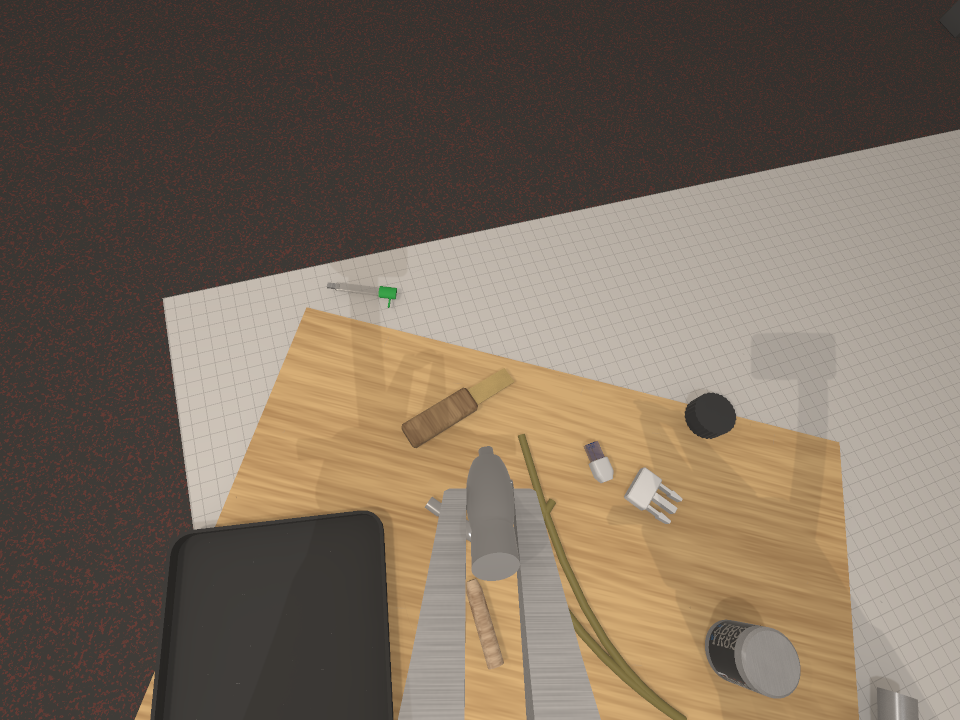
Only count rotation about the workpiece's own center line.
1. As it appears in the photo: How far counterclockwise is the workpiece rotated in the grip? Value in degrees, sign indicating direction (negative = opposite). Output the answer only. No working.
10.0
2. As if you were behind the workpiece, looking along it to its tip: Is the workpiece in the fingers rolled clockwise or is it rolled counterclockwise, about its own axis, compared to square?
counterclockwise
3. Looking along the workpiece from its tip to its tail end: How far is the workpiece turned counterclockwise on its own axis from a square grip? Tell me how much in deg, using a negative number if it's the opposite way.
-10.0
